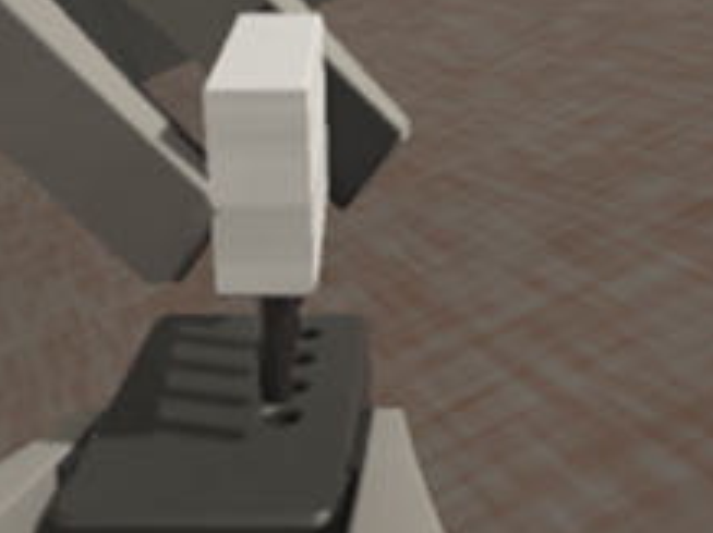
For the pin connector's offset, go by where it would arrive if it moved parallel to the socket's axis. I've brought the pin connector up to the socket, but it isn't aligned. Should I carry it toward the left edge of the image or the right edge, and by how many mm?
The right edge, 0.8 mm

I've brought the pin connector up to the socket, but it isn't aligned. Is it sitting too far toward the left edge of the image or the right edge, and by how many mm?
The left edge, 0.8 mm

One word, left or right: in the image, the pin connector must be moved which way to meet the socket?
right

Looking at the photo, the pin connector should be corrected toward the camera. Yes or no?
No

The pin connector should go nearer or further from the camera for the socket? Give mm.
Further, 6.3 mm.

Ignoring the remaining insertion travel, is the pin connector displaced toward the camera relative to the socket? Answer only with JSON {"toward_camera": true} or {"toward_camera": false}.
{"toward_camera": true}

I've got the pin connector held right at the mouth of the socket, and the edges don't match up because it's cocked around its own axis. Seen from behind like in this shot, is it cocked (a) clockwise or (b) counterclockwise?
b

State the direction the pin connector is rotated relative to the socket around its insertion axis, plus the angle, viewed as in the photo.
counterclockwise, 3°

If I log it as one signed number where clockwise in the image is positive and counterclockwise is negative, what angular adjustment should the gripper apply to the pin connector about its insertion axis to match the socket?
3°

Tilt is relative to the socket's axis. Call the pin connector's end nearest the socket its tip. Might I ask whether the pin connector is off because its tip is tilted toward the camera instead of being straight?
No

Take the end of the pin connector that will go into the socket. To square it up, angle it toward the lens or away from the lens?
Toward the lens

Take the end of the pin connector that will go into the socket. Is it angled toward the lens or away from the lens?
Away from the lens

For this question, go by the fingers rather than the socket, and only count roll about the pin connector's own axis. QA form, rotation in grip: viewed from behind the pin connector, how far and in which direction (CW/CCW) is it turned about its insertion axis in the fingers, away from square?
29° CCW
